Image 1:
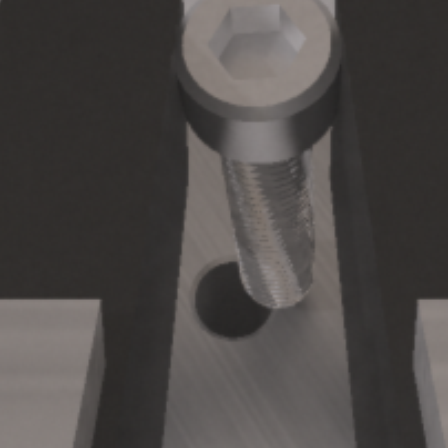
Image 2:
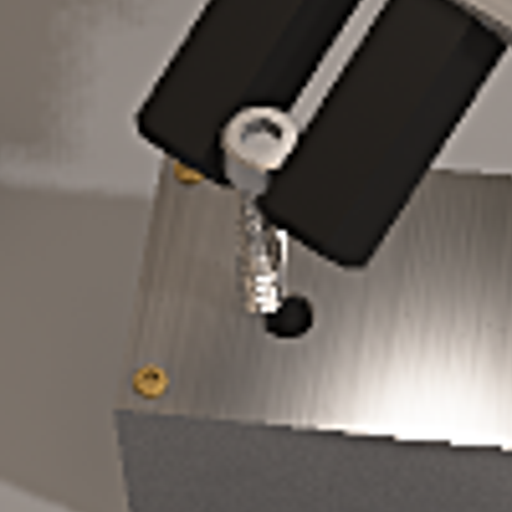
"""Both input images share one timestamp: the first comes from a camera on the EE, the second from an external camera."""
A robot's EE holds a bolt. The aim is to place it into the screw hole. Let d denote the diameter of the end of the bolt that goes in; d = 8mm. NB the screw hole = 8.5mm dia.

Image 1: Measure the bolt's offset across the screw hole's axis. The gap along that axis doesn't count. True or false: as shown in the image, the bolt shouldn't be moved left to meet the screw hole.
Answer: False

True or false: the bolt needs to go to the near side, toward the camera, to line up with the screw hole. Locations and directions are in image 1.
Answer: True

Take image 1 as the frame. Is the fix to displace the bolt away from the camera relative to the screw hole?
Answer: No

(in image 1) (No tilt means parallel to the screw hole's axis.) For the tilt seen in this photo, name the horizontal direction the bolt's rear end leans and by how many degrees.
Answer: Left, 3°

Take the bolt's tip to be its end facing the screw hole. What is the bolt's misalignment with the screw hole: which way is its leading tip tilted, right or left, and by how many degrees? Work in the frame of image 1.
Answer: Right, 3 degrees

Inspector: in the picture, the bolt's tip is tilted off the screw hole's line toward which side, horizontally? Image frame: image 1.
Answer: Right
